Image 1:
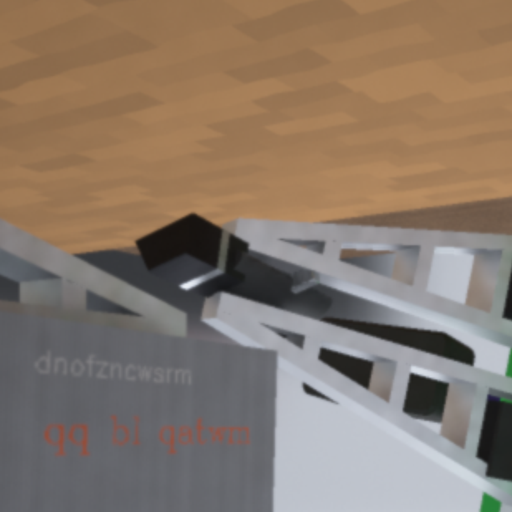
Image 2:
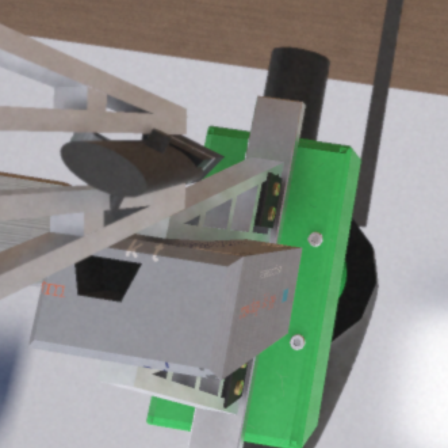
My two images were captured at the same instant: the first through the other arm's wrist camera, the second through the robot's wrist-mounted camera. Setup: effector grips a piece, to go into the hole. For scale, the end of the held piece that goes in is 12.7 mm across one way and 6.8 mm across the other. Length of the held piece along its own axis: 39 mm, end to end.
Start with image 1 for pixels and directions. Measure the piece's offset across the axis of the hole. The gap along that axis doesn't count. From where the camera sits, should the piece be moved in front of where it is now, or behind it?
in front

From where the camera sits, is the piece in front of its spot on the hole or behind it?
behind

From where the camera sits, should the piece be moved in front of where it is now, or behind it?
in front

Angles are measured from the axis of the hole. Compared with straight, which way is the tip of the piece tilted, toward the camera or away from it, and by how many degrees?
Toward the camera, 2°

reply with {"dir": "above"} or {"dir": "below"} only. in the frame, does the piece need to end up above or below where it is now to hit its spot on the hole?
{"dir": "below"}

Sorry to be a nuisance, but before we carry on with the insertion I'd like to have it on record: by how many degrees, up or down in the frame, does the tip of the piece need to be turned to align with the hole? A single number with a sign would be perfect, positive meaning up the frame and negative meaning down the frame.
-9°
